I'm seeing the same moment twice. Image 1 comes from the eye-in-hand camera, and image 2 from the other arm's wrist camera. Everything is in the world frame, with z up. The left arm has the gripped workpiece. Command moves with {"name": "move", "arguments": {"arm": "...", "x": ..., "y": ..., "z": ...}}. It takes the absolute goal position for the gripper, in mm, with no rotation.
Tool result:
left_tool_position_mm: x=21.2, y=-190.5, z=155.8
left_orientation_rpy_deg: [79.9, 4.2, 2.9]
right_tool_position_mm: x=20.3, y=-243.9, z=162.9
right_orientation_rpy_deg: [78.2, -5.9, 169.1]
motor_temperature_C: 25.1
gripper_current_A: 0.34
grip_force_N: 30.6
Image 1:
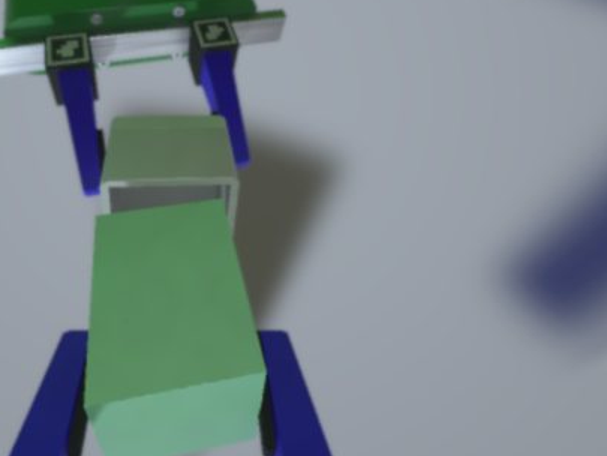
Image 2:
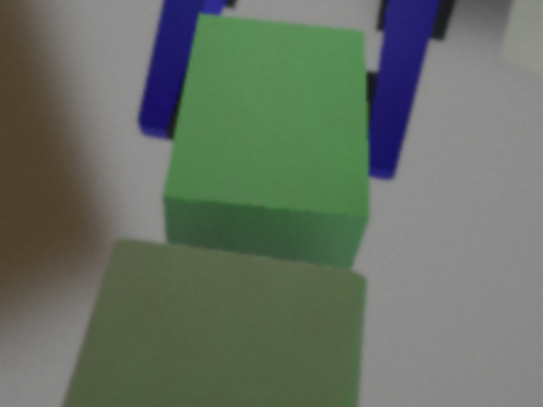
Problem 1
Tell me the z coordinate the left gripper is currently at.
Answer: 155.8
